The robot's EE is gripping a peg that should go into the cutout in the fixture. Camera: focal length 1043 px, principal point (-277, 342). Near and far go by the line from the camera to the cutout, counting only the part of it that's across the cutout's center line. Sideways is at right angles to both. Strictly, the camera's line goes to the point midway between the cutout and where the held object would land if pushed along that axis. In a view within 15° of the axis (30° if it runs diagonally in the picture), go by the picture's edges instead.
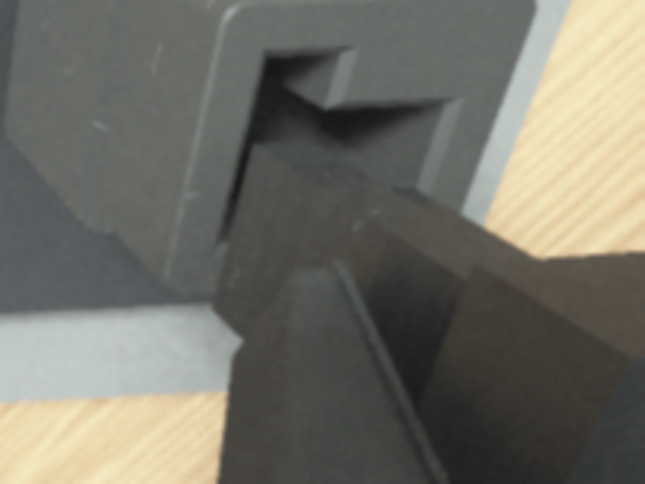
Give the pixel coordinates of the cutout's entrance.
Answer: (341, 154)
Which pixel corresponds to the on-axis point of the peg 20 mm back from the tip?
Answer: (458, 323)
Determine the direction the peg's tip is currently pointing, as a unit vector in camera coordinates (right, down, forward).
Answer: [-0.12, -0.51, 0.85]
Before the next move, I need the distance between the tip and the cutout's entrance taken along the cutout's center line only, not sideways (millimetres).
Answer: 5.5
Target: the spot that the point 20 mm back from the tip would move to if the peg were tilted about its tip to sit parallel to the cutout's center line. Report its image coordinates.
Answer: (447, 322)
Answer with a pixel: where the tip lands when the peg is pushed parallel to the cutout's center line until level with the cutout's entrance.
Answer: (288, 203)
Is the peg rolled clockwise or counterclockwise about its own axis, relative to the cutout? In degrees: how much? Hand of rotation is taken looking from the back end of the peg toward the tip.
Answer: 0°
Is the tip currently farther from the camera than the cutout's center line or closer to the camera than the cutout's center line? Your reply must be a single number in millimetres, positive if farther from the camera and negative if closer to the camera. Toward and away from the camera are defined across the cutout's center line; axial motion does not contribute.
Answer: -0.8
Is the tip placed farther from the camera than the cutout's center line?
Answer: no
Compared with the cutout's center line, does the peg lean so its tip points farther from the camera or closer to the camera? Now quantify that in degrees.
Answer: 3° closer
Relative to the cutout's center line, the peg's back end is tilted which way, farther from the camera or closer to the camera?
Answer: farther
